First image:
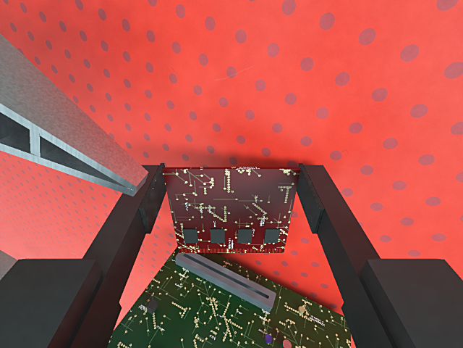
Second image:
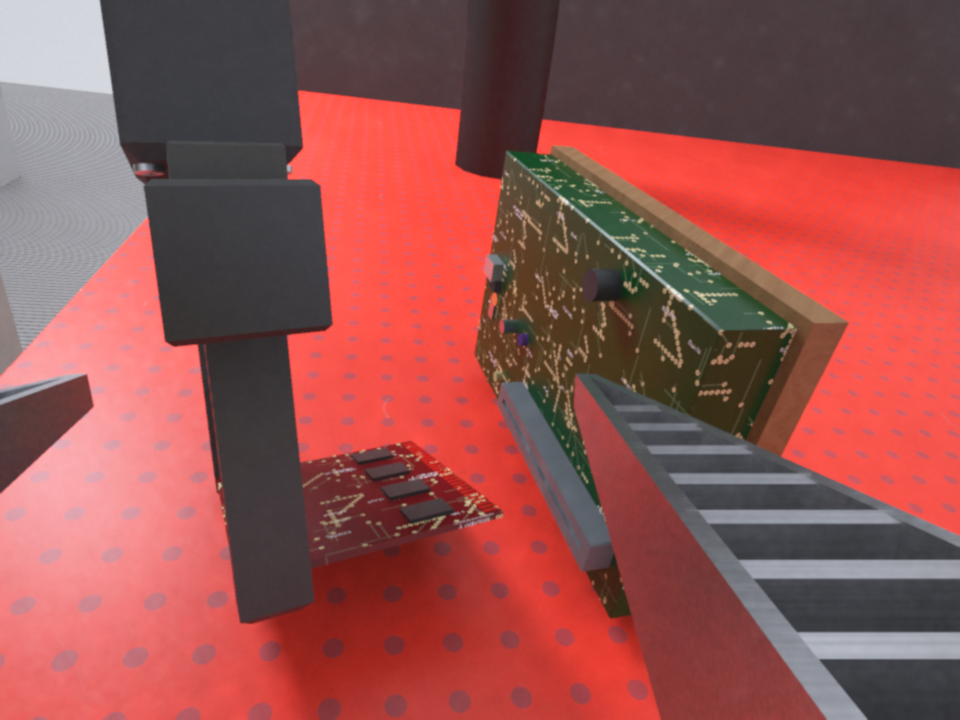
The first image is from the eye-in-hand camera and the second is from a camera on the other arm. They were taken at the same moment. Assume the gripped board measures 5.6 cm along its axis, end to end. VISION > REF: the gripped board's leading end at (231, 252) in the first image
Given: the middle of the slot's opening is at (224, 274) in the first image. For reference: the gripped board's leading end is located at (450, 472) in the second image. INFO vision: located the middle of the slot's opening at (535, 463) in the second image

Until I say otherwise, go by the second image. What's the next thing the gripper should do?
Tilt the gripped board's rear end 7° toward the top of the picture and 6° away from the viewer, pivoting on its leading end. Turn it 23° clockwise, as seen from its rear end. Shift the gripped board 1 mm toward the viewer. Then slide it straight in.
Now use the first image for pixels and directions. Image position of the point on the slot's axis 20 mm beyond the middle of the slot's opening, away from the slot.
(228, 256)
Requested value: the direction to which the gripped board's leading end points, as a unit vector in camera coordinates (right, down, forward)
[0.00, 0.83, 0.56]
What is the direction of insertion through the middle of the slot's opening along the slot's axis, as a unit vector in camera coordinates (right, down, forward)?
[-0.14, 0.78, 0.61]
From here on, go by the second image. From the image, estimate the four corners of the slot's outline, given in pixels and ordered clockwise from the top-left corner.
(503, 399), (579, 542), (577, 548), (502, 403)
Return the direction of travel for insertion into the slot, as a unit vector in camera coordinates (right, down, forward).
[0.95, -0.03, 0.30]
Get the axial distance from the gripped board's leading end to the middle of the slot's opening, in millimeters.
24 mm
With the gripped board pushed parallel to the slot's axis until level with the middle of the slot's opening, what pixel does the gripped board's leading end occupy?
(534, 464)
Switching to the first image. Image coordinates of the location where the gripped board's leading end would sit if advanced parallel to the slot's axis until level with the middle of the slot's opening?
(226, 273)
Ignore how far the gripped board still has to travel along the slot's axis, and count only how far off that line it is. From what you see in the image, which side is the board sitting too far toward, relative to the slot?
The right
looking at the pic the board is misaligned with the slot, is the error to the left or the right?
to the right
